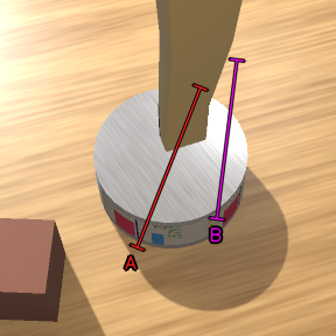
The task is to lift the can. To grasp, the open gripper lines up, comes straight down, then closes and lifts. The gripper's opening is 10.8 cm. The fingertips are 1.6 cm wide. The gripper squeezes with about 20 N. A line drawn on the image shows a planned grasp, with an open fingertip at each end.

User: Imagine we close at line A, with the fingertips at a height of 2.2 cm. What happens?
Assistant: It's held firmly, and lifts cleanly.
